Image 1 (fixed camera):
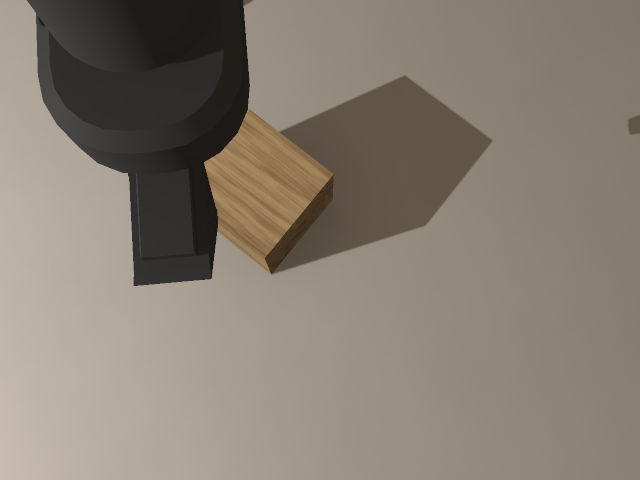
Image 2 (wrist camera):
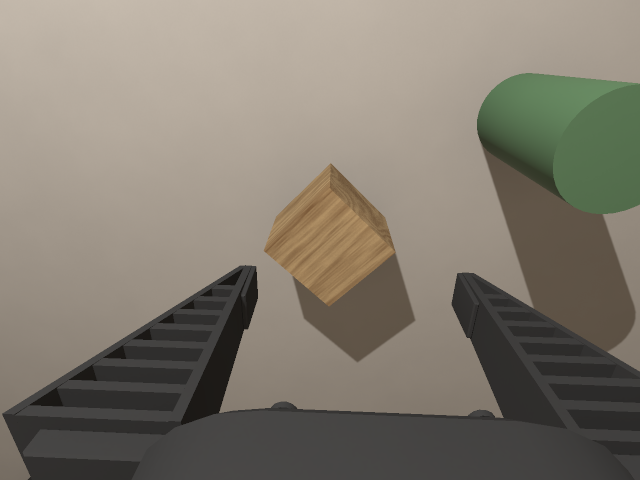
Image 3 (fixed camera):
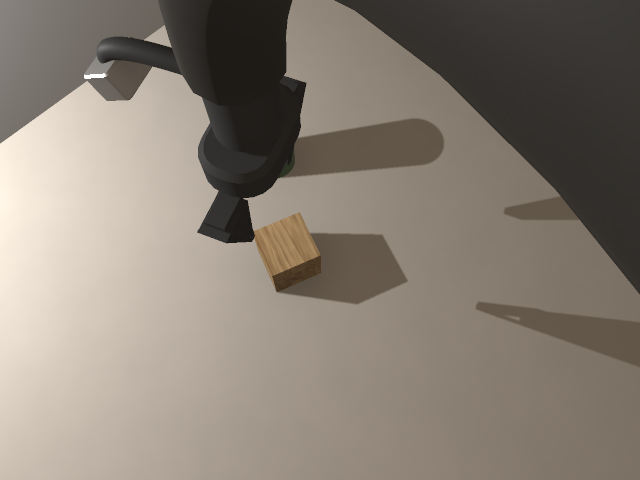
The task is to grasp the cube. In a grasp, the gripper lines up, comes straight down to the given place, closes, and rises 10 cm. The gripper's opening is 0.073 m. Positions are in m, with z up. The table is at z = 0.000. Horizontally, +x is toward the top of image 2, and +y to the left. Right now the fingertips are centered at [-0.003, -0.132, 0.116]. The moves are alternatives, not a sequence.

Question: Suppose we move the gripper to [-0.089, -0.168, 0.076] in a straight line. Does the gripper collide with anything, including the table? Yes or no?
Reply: No

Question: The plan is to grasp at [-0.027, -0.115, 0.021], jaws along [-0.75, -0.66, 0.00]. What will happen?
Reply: It's held firmly, and lifts cleanly.

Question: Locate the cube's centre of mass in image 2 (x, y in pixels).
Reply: [329, 232]

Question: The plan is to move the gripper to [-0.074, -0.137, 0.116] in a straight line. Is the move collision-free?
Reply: Yes

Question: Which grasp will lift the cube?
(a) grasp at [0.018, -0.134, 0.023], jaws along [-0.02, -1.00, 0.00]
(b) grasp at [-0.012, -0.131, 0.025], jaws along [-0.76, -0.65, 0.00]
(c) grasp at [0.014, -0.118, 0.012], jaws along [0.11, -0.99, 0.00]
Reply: (b)
